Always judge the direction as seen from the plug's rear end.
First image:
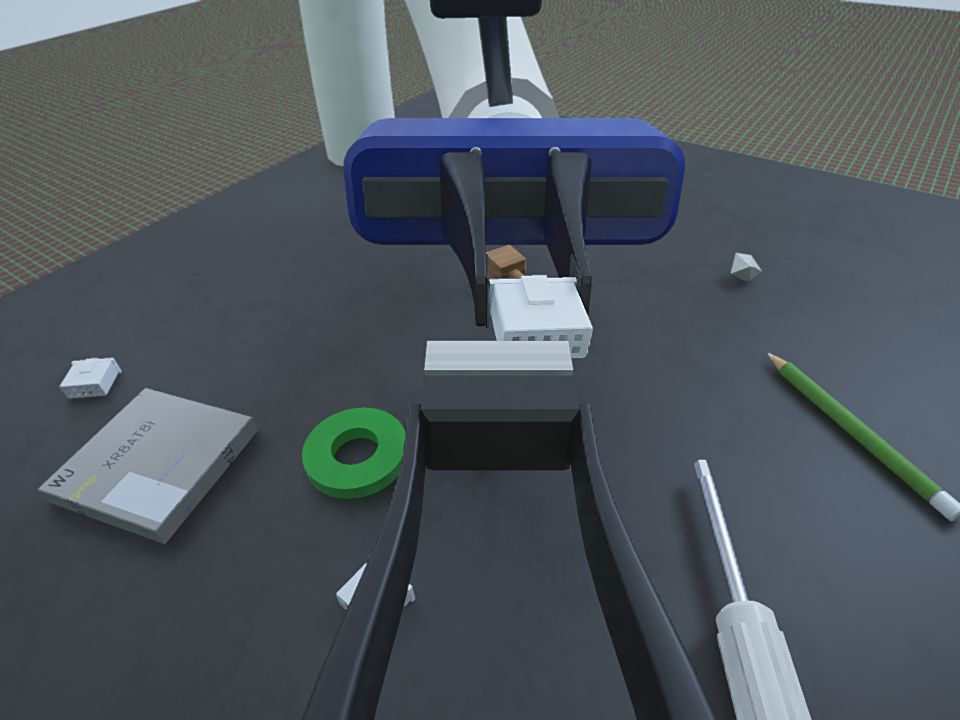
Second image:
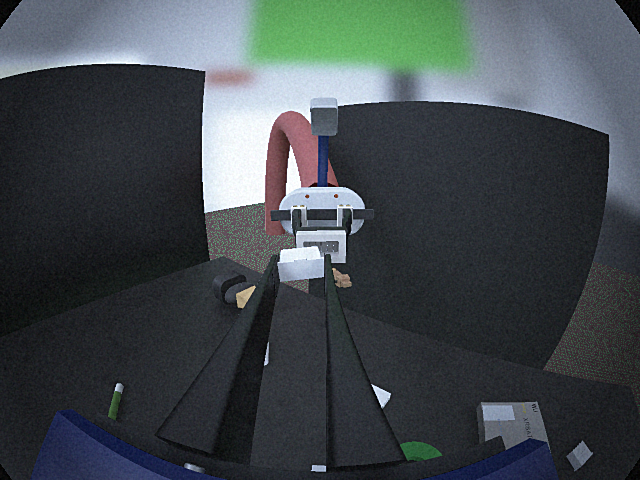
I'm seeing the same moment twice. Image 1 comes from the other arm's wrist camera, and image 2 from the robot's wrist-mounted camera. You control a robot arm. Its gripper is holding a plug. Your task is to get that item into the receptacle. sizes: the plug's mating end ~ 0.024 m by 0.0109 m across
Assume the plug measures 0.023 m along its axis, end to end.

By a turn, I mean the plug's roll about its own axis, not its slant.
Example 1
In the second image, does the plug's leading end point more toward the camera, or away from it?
away

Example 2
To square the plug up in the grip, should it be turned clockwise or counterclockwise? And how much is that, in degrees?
3.3° clockwise

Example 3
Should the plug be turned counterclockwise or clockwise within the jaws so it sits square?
clockwise
